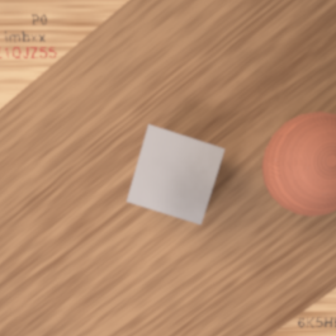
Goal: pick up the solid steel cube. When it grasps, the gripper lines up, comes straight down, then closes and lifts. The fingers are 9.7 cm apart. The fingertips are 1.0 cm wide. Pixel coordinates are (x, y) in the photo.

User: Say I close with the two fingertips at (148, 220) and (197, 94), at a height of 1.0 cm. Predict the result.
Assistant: It's held firmly, and lifts cleanly.
